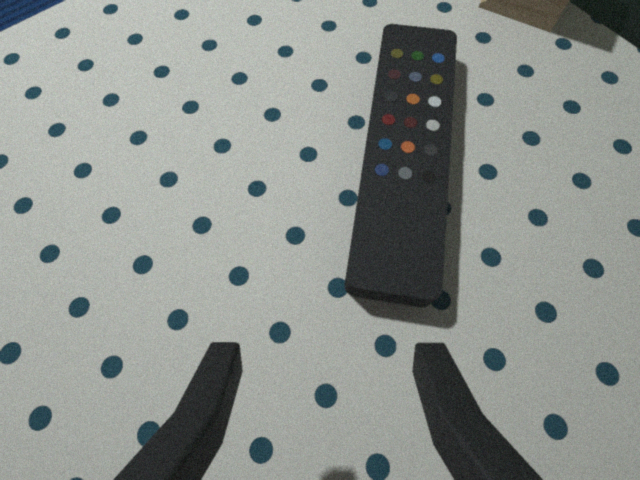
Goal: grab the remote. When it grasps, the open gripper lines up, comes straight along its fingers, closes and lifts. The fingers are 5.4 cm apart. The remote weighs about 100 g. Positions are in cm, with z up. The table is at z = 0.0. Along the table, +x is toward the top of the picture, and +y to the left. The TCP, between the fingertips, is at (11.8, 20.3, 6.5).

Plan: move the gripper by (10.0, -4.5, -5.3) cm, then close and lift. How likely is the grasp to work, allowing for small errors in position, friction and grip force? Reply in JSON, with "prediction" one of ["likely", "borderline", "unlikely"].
{"prediction": "borderline"}

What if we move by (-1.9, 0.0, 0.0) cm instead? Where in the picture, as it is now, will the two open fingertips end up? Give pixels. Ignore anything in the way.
(236, 424) and (419, 425)

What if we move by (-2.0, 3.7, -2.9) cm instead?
(152, 421) and (299, 422)

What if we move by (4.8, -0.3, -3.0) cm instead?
(269, 247) and (395, 246)

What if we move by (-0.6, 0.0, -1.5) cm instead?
(249, 381) and (406, 381)

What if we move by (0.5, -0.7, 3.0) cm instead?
(246, 326) and (466, 327)
